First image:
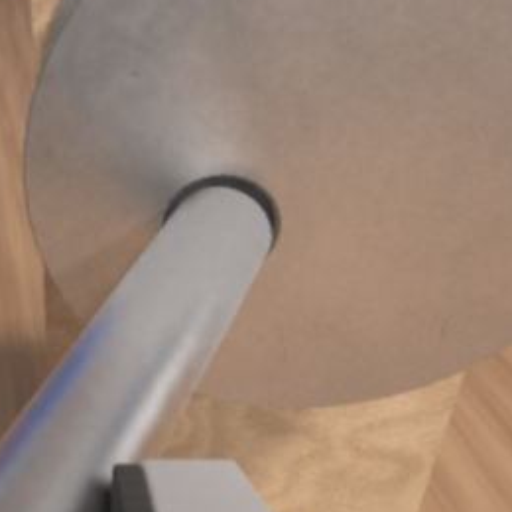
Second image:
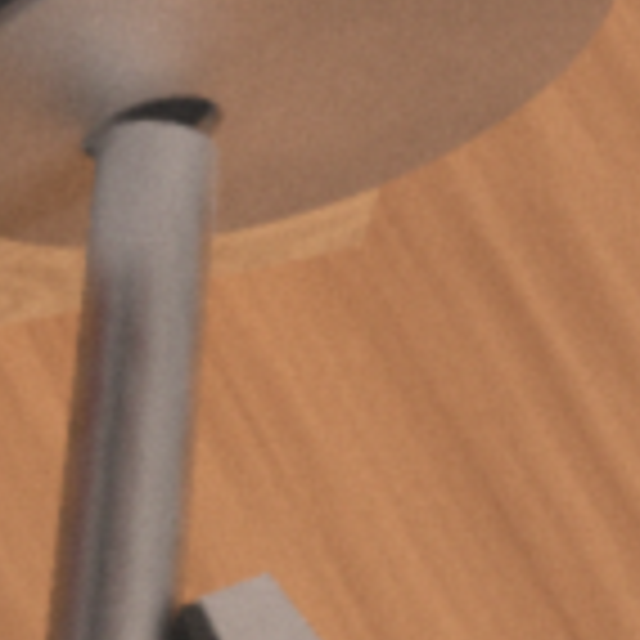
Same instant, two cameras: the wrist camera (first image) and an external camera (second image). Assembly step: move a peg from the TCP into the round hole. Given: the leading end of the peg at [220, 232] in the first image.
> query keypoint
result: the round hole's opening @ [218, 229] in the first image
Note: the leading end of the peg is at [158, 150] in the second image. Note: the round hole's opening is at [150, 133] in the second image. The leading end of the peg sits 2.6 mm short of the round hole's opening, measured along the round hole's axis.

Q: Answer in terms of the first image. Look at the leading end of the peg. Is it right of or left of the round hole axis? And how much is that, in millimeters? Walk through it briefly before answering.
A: Tip at [220, 232], round hole at [218, 229]
Gap along the axis ≈ 2.6 mm
Pushed straight in, it lands at [219, 223]
Its miss has a component of 2.0 px right
Scale that way ≈ 7.46 px/mm
Offset = 2.0 / 7.46 = 0.3 mm
Final answer: 0.3 mm right

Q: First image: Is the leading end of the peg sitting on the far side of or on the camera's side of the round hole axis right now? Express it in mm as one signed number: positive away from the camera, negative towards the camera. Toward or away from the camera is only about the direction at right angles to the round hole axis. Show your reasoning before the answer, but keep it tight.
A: The first image: tip at [220, 232], round hole at [218, 229]
The second image: tip at [158, 150], round hole at [150, 133]
Let g be the gap along the axis, d the offset away from the first image's camera, and s the offset to the right in the first image
s ≈ 0.3 mm
In the first image it looks 0.5 mm out along the axis: 0.49 g + 0.87 d = 0.5
In the second image it looks 2.0 mm out along the axis: 0.91 g + 0.41 d - 0.01 s = 2.0
Solving: g = 2.6 mm, d = -0.9 mm
Final answer: -0.9

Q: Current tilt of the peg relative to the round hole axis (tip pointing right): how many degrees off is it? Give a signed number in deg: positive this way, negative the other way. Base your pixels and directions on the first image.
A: +20
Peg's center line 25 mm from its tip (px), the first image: [158, 329]
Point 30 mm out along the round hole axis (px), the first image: [242, 362]
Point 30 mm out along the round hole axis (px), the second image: [230, 383]
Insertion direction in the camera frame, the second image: [-0.24, -0.79, 0.57]
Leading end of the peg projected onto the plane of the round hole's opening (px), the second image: [151, 129]
